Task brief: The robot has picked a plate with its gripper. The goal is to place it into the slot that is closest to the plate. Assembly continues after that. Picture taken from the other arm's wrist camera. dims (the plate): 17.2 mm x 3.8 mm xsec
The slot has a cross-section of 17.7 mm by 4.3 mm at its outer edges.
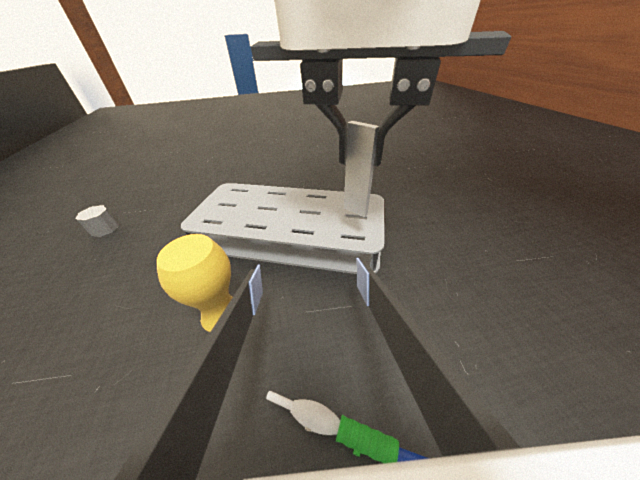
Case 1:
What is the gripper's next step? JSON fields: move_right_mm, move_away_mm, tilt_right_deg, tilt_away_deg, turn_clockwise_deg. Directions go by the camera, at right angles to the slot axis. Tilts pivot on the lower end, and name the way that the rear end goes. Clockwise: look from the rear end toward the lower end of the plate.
{"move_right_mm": -0.2, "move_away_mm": -4.8, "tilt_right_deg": 0, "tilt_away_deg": 0, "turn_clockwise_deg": -28}
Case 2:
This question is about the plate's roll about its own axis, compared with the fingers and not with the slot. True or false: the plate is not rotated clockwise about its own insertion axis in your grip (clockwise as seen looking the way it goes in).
False
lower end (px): (355, 211)
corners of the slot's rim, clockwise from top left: (341, 233), (365, 236), (365, 240), (340, 237)
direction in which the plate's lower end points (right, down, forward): [0.03, 0.75, 0.66]
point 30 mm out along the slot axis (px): (355, 202)
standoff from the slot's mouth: 19 mm
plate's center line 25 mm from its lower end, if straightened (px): (357, 179)
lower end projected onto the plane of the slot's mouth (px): (353, 232)
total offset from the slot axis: 5 mm
